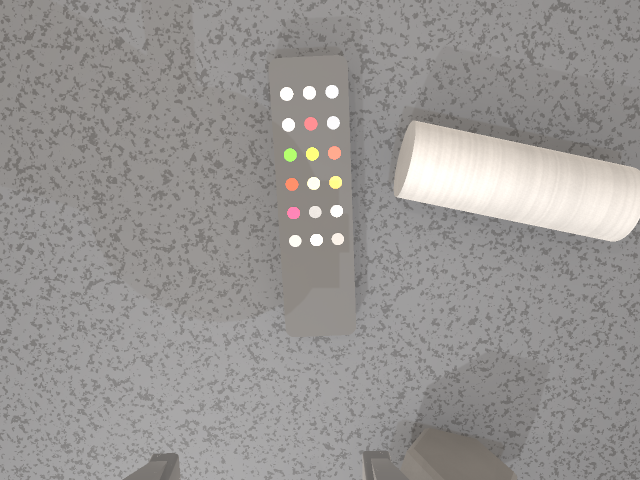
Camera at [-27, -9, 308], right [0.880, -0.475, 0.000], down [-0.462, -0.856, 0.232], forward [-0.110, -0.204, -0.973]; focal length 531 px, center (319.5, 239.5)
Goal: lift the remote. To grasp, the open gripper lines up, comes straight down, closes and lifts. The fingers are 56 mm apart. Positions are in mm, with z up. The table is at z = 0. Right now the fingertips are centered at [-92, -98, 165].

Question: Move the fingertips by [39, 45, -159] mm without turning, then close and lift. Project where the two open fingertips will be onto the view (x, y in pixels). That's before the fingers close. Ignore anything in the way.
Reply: [268, 205] and [365, 204]

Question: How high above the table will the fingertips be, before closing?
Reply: 6 mm

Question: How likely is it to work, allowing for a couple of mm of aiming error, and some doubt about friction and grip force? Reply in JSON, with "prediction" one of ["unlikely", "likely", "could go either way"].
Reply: {"prediction": "likely"}

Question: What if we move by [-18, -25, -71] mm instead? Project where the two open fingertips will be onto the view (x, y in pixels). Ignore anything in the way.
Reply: [215, 432] and [339, 430]

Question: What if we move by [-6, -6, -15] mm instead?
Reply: [187, 470] and [352, 468]

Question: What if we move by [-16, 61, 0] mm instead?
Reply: [23, 341] and [216, 339]

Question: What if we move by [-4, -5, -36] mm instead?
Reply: [203, 430] and [351, 429]
